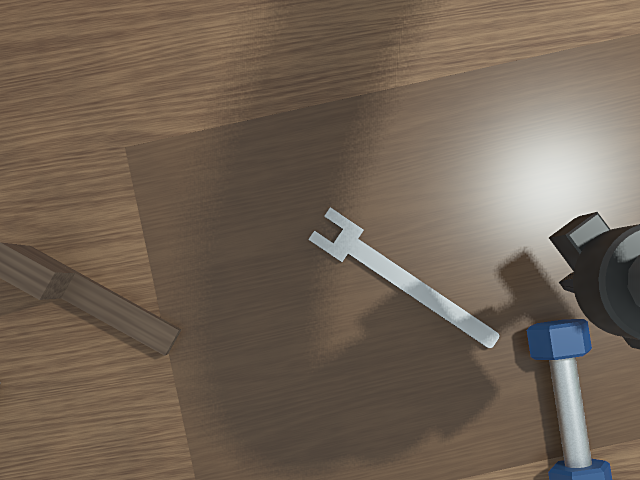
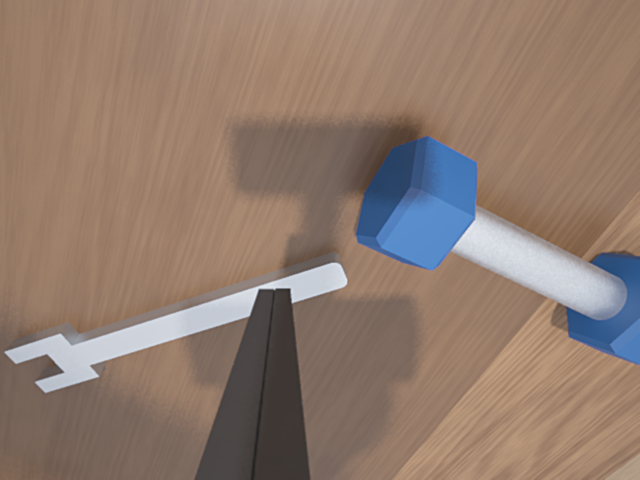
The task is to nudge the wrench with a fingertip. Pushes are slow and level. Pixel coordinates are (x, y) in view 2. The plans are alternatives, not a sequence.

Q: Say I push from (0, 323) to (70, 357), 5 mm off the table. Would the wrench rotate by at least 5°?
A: Yes

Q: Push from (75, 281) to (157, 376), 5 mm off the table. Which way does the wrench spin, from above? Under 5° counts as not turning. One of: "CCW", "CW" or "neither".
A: CCW

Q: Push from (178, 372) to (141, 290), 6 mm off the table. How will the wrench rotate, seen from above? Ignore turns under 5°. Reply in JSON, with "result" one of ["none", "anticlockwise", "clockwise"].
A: {"result": "clockwise"}

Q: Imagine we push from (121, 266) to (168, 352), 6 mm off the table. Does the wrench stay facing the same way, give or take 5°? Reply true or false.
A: false

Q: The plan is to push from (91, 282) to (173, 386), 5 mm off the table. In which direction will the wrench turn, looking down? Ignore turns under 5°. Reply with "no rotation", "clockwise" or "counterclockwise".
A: counterclockwise

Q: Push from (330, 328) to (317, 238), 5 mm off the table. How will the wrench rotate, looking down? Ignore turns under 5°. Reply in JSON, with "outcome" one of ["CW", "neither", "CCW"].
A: {"outcome": "CCW"}

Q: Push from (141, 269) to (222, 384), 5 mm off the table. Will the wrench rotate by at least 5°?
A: Yes

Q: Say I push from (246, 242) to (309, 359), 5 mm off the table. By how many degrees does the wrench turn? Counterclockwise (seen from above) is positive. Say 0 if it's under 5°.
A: -32

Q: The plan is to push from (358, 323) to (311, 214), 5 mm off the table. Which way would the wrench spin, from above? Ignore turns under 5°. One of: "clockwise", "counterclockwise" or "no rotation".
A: counterclockwise
